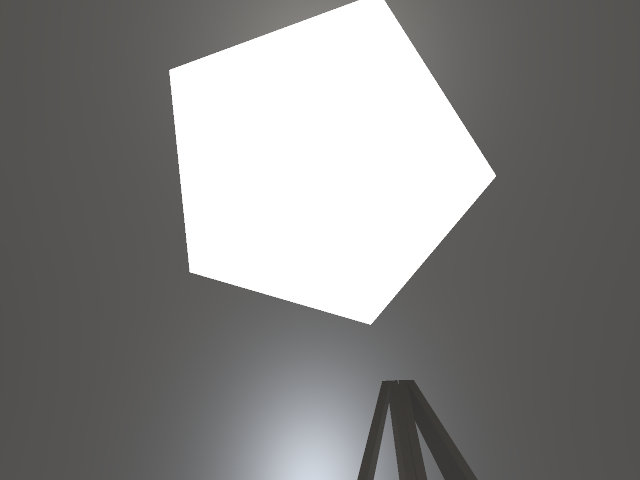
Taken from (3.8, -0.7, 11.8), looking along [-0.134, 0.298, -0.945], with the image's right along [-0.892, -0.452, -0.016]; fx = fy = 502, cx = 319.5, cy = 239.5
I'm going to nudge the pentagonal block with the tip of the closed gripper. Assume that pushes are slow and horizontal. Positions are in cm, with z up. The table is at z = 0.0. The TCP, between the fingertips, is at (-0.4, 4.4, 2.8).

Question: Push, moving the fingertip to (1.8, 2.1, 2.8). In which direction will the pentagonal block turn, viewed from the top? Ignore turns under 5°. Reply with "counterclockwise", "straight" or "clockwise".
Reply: straight

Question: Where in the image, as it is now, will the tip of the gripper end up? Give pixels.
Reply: (355, 255)

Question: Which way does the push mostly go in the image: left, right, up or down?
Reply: up

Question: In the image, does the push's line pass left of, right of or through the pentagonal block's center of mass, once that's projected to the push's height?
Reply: Through it

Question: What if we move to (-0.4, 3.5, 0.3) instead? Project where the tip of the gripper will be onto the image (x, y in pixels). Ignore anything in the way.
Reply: (402, 302)

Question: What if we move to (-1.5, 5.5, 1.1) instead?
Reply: (406, 397)
